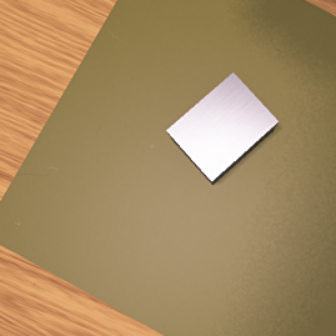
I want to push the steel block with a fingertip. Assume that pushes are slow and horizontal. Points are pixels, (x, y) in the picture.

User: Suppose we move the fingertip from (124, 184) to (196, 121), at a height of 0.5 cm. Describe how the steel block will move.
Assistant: It slides, and turns clockwise by about 40° (seen from above).
